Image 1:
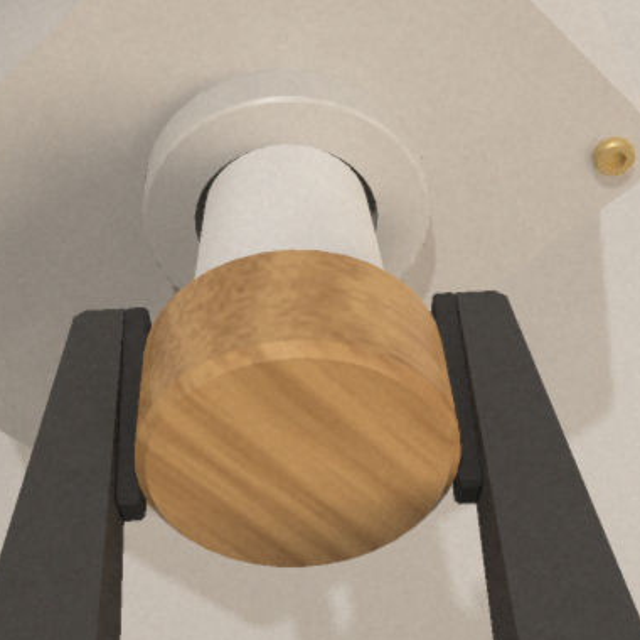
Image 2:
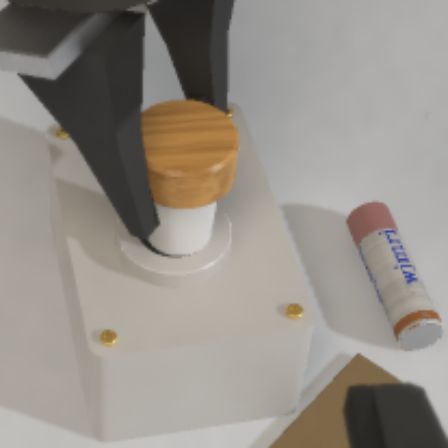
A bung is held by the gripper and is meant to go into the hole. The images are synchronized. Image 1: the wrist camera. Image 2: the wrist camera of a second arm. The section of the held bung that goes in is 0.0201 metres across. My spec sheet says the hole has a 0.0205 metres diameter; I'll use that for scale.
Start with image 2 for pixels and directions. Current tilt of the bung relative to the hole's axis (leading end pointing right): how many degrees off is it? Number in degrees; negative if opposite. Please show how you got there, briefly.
Leading end at [178, 230]
30 mm back along its center line: [182, 153]
If it were straight, that would be at [182, 153]
The difference has a component of 0.1 px right
At about 3.9 px/mm, that's 0.1 / 3.9 = 0.0 mm
Its back end leans asin(0.0 / 30) = 0° that way
Answer: 0
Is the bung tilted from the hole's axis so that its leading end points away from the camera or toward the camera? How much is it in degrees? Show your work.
Leading end at [178, 230]
30 mm back along its center line: [182, 153]
If it were straight, that would be at [182, 153]
The difference has a component of 0.5 px toward the camera
At about 2.74 px/mm, that's 0.5 / 2.74 = 0.2 mm
Its back end leans asin(0.2 / 30) = 0° that way
Answer: 0°
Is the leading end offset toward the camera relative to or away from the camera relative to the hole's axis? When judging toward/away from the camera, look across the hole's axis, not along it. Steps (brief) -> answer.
Image 2: leading end at [178, 230], hole at [173, 229]
Image 1: leading end at [286, 212], hole at [286, 221]
Let g be the gap along the axis, d the offset away from image 2's camera, and s the offset to the right in image 2
s ≈ 1.3 mm
In image 2 it looks -0.4 mm out along the axis: 0.67 g + 0.75 d = -0.4
In image 1 it looks 0.0 mm across the axis (right is positive): -0.88 d - 0.48 s = 0.0
Solving: g = 0.2 mm, d = -0.7 mm
Answer: toward
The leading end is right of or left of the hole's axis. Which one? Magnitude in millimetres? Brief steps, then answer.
Leading end at [178, 230], hole at [173, 229]
Gap along the axis ≈ 0.2 mm
Pushed straight in, it lands at [178, 231]
Its miss has a component of 4.6 px right
Scale that way ≈ 3.63 px/mm
Offset = 4.6 / 3.63 = 1.3 mm
Answer: 1.3 mm right
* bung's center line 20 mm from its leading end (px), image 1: [292, 335]
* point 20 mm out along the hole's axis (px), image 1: [291, 345]
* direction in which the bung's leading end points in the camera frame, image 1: [-0.04, -0.56, 0.82]
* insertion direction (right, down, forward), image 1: [-0.03, -0.57, 0.82]
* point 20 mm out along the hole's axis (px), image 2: [176, 178]
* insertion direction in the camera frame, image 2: [-0.01, 0.65, 0.76]
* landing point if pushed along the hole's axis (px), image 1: [286, 210]
